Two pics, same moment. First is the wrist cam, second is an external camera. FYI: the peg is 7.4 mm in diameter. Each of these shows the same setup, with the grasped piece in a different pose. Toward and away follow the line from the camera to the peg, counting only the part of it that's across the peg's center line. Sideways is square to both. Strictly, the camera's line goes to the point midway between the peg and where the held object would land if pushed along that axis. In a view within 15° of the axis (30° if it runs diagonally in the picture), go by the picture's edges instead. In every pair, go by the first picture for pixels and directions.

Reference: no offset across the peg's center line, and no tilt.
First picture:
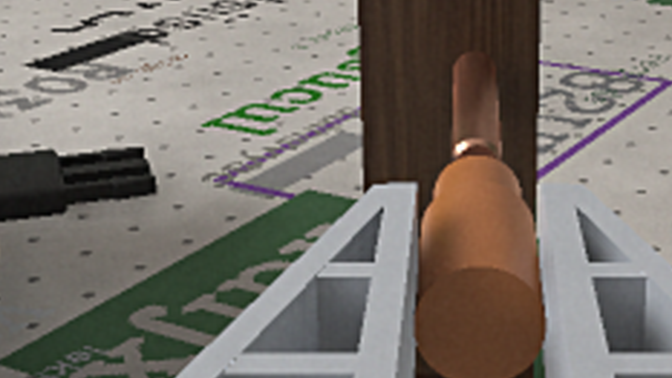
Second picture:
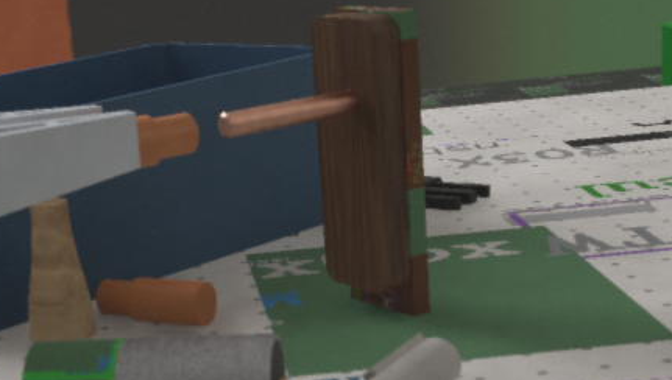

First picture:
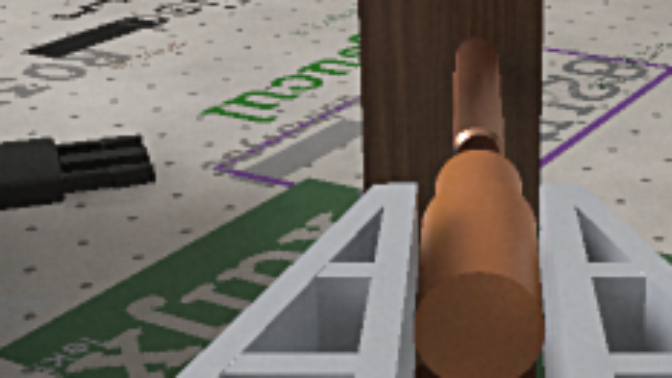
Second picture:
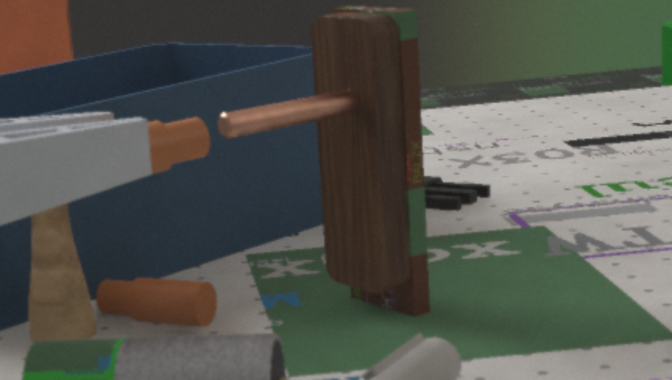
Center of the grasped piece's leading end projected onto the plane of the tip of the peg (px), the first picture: (478, 166)

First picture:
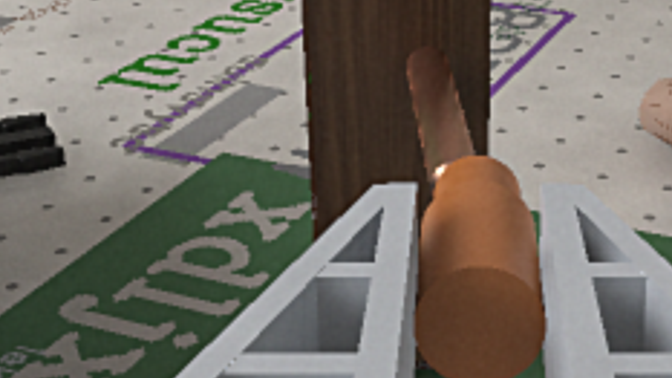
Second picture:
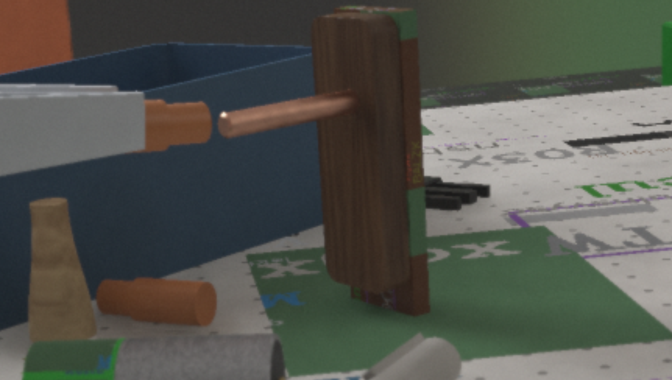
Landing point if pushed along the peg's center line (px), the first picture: (470, 170)

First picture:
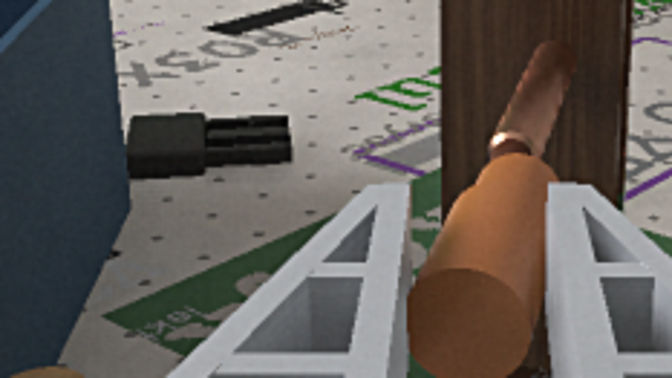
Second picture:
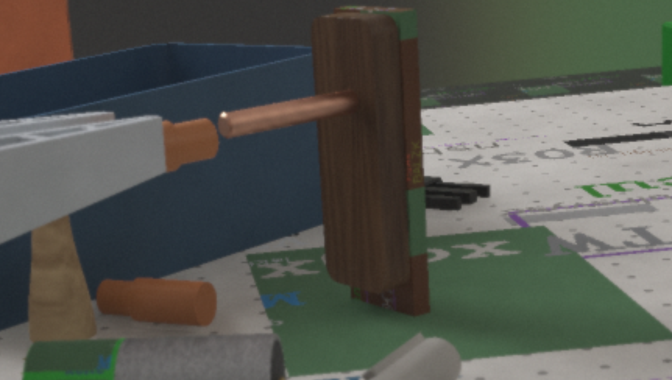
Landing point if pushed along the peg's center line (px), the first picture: (526, 174)

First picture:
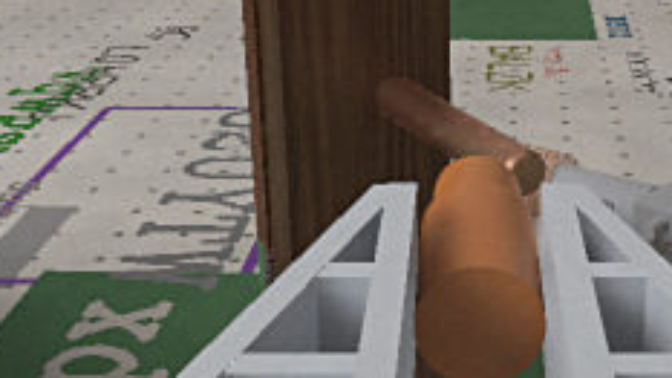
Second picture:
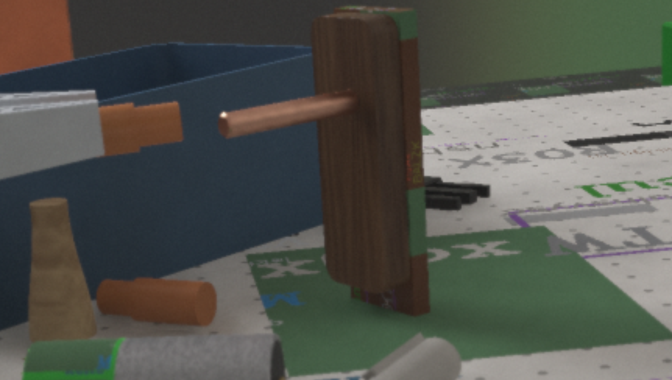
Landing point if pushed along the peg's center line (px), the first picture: (452, 178)
